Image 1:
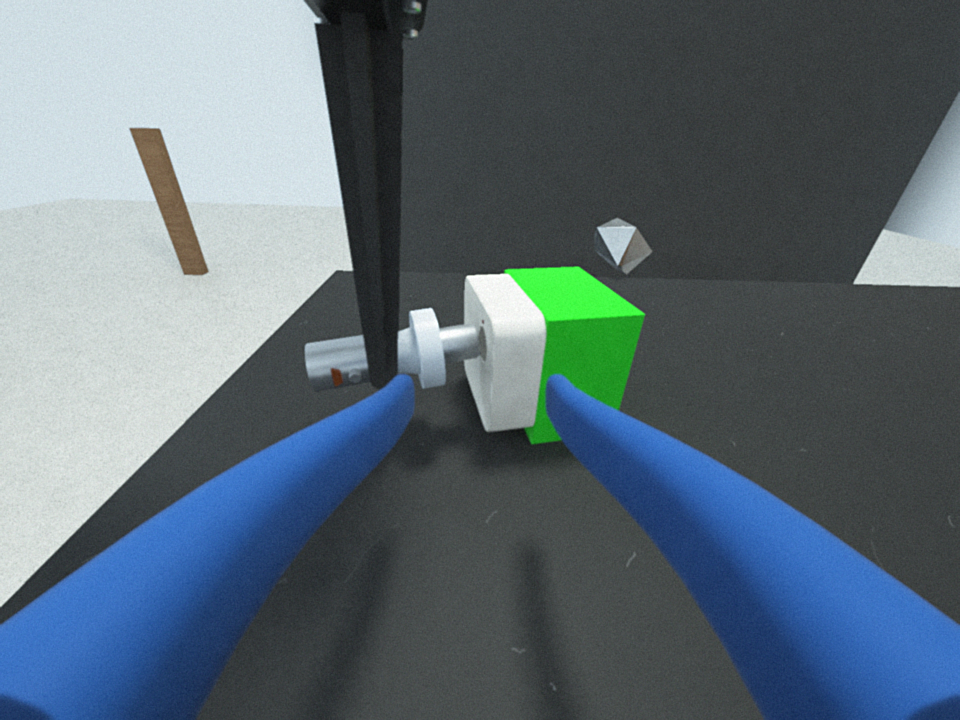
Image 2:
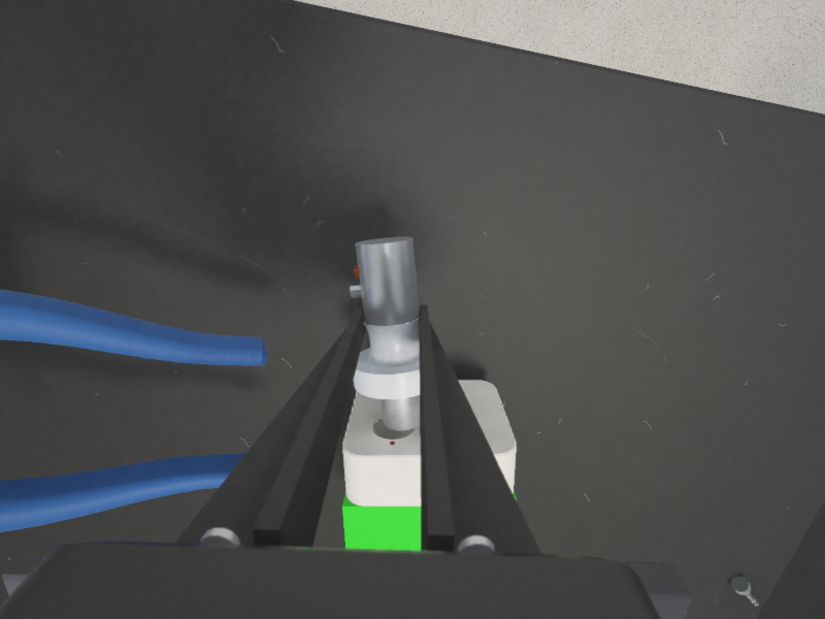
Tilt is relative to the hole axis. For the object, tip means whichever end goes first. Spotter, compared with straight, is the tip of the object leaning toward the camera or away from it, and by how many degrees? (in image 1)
Away from the camera, 2°
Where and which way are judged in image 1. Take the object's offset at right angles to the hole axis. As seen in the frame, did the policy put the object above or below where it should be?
Above
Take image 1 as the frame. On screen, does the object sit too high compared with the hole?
Yes
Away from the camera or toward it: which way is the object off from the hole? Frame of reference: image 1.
away
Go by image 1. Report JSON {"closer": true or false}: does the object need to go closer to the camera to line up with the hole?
{"closer": true}
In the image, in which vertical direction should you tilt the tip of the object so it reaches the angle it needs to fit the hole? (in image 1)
Down
